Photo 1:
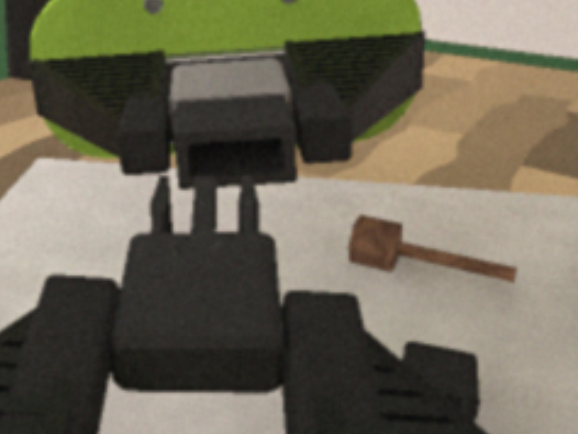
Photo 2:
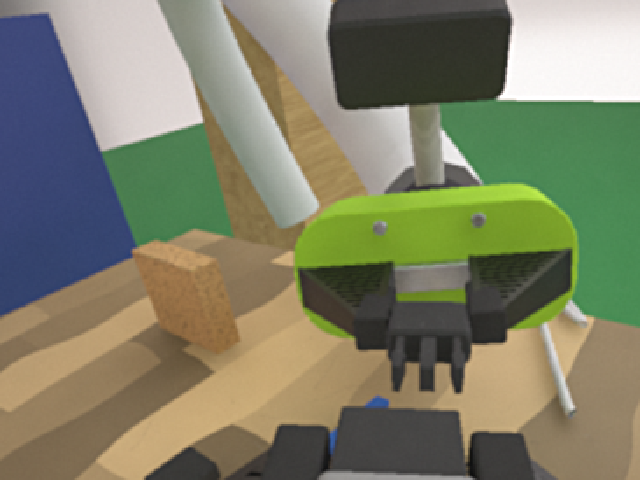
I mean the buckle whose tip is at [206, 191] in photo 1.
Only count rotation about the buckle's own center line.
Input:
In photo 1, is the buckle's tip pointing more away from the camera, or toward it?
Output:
Away
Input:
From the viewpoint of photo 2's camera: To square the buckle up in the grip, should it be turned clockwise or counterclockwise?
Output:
Counterclockwise
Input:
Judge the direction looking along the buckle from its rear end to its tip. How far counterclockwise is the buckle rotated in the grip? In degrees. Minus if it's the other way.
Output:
5
